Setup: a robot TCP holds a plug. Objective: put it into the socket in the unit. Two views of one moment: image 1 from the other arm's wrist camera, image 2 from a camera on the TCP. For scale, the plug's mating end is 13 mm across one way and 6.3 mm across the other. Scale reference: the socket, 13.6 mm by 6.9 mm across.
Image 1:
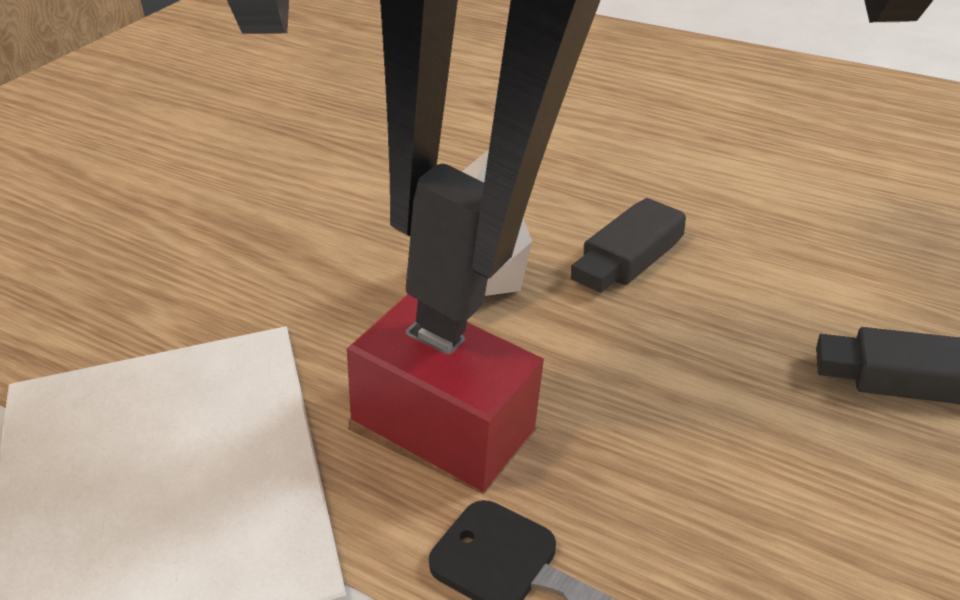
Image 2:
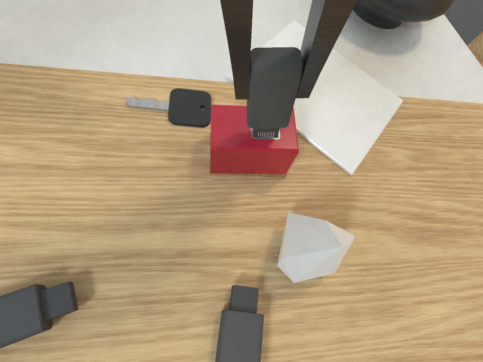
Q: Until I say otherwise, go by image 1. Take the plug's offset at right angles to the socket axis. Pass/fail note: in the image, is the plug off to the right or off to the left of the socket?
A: Off to the right
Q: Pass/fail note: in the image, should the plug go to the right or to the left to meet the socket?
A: To the left
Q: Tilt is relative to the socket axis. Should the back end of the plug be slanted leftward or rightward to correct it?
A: It should be slanted leftward.
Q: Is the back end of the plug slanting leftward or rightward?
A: It slants rightward.
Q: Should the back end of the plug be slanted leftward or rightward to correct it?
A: It should be slanted leftward.
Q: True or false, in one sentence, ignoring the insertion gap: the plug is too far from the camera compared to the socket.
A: True, it is too far from the camera.
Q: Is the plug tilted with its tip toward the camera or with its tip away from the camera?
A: It's tilted 3° with its tip away from the camera.
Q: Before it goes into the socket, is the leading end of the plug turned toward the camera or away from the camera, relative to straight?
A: away
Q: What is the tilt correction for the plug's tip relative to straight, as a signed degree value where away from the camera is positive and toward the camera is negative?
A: -3°
